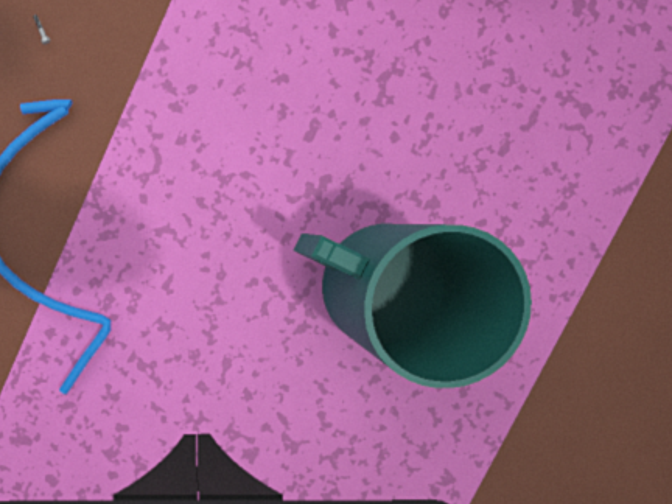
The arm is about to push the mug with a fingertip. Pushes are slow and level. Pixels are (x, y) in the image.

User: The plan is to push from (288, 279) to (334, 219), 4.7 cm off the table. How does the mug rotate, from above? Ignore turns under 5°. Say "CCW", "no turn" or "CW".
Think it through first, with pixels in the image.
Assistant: In the image, it goes mostly up.
The center of mass is at (397, 289). Projected to the push's height, it's at (405, 291).
The push's line passes left of the center of mass.
Pushing up, left of the center of mass, turns it clockwise.
Answer: CW
